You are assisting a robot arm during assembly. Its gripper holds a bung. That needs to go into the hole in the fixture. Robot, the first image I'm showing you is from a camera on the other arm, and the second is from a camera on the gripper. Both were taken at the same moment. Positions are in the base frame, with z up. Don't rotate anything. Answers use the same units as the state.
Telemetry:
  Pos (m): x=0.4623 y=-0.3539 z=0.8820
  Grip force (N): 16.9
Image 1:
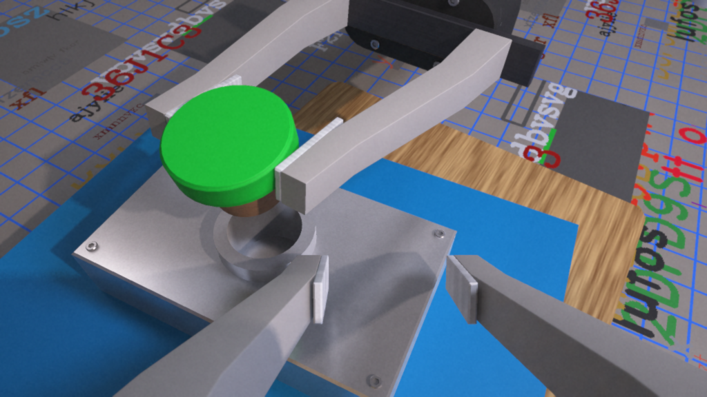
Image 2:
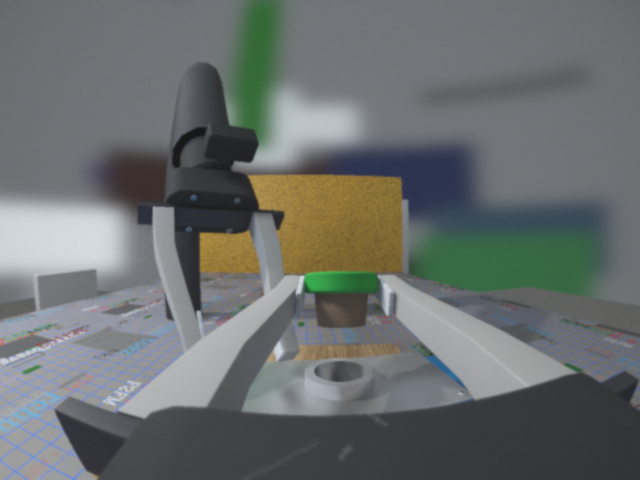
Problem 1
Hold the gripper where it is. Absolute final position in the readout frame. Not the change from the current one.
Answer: x=0.4623 y=-0.3539 z=0.8820
